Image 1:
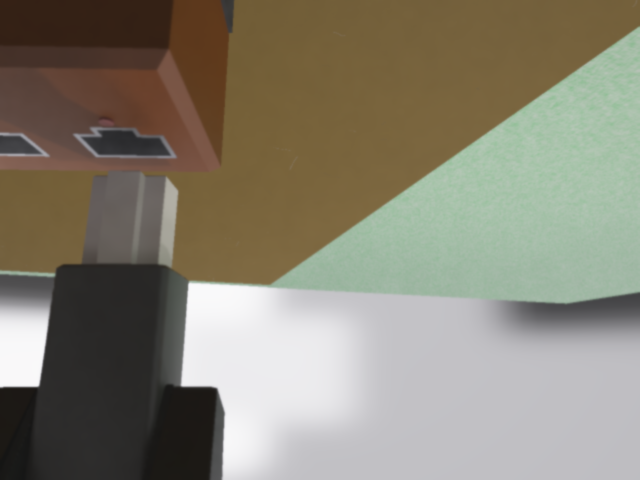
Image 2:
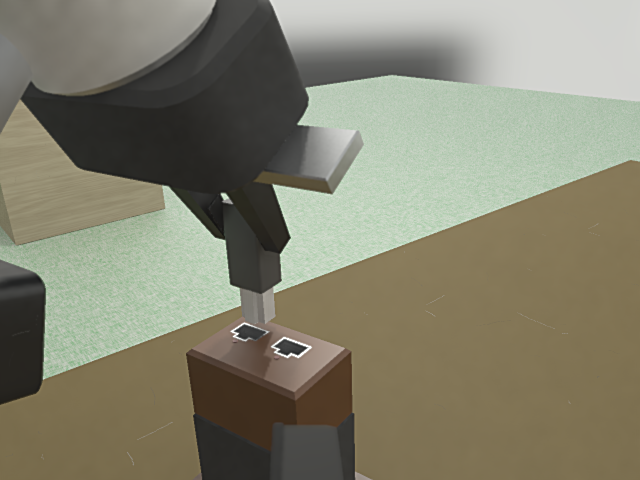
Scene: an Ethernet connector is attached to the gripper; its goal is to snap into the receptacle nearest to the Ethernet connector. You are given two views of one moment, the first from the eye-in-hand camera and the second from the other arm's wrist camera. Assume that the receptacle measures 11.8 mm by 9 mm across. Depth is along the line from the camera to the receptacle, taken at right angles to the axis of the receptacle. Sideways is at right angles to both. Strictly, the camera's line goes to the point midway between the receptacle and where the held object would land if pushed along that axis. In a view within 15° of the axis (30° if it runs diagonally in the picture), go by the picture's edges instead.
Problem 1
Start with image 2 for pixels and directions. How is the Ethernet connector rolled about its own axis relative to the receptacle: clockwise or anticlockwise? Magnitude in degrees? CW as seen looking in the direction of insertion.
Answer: 1.6 degrees anticlockwise
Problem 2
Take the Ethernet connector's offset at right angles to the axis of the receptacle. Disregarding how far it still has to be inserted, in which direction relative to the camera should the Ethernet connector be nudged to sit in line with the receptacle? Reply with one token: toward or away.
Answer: toward
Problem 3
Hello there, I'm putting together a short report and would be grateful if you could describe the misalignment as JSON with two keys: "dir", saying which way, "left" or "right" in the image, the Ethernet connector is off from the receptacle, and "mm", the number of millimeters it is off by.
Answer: {"dir": "right", "mm": 4}
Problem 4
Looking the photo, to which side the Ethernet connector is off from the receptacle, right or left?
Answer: Right
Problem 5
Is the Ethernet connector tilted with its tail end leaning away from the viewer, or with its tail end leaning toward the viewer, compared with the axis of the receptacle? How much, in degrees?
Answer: 0.0 degrees
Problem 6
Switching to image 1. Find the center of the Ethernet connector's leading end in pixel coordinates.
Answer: (137, 182)
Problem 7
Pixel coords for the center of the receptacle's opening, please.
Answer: (127, 146)
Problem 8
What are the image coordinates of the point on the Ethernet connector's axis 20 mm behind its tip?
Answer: (124, 303)
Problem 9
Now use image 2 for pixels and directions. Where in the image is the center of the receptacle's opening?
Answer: (249, 331)
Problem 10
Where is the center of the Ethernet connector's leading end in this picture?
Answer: (258, 317)
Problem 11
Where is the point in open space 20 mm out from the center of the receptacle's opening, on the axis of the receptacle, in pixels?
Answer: (245, 286)
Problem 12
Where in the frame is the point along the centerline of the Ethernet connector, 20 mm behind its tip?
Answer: (254, 271)
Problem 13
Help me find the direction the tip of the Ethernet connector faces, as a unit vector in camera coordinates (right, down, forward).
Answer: [0.04, 0.92, 0.38]
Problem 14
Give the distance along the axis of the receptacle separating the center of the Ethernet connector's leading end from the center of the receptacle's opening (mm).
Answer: 4
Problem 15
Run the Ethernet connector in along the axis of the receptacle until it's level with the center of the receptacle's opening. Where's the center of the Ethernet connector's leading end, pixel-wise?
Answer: (259, 325)
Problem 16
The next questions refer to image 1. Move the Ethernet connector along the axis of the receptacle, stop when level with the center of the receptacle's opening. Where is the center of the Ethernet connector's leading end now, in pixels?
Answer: (139, 161)
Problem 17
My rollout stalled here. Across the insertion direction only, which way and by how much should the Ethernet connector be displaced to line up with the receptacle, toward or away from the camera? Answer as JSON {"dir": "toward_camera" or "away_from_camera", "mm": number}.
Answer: {"dir": "toward_camera", "mm": 5}
